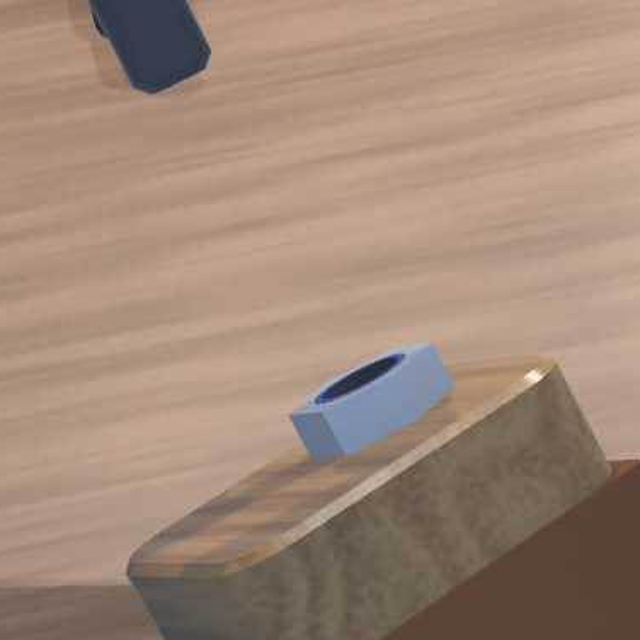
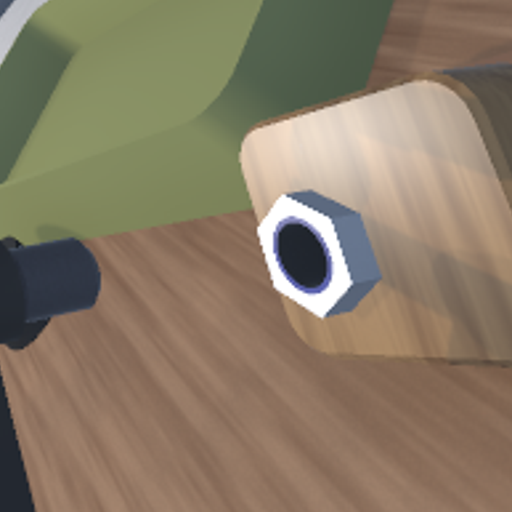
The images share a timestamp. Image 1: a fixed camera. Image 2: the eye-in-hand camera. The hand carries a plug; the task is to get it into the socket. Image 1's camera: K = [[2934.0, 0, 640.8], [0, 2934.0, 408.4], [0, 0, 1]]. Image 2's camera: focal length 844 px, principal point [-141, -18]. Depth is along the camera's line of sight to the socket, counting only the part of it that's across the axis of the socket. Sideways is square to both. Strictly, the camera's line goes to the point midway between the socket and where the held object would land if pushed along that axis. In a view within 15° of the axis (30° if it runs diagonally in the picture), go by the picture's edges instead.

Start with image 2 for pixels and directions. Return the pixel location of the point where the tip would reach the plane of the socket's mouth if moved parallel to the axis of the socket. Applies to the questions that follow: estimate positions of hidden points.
[312, 228]

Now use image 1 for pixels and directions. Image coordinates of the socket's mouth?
[360, 378]

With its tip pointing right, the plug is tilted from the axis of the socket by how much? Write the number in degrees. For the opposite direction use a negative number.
-2

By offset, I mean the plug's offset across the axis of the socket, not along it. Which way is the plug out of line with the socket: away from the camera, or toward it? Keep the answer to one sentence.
It is out of line toward the camera.

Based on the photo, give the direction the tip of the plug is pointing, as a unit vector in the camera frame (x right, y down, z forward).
[0.42, 0.88, 0.20]

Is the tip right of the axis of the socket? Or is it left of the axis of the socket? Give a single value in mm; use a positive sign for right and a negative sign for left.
-2

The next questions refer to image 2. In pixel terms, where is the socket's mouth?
[301, 254]

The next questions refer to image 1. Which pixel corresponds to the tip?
[178, 81]

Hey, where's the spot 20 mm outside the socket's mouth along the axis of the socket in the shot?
[283, 235]

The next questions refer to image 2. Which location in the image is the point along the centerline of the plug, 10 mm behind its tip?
[27, 283]

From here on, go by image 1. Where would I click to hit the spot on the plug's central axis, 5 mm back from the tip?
[159, 43]

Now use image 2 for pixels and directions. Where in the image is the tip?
[88, 270]

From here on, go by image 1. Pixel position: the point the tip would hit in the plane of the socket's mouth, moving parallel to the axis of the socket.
[346, 393]

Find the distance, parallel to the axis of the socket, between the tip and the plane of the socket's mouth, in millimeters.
42 mm
